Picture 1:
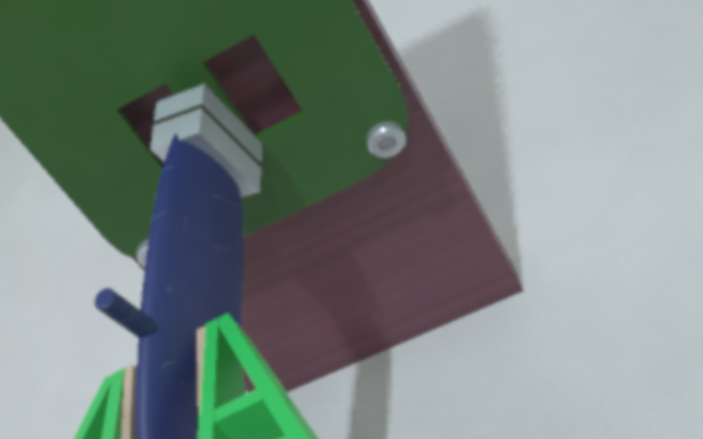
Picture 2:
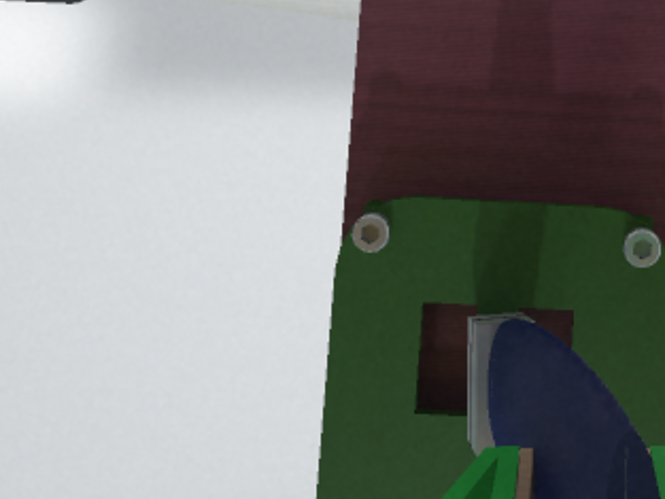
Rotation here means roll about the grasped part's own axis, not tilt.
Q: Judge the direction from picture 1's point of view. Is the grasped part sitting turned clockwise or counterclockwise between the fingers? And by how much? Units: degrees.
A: Counterclockwise, 2°
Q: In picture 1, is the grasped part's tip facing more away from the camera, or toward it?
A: Away
